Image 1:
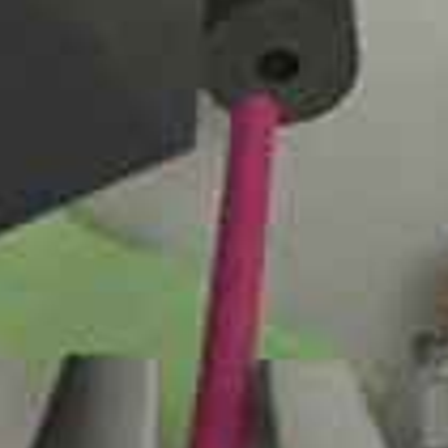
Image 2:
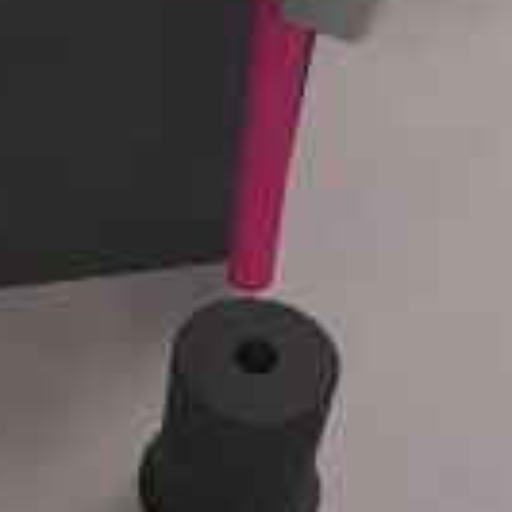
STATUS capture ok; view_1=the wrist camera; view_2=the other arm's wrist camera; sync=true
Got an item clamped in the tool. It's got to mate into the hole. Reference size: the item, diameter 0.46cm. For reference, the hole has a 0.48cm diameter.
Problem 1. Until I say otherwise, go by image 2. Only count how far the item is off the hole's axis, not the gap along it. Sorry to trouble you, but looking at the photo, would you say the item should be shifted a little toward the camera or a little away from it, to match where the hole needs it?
toward
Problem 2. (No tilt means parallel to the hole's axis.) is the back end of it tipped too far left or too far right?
left
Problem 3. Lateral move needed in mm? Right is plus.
2.3 mm
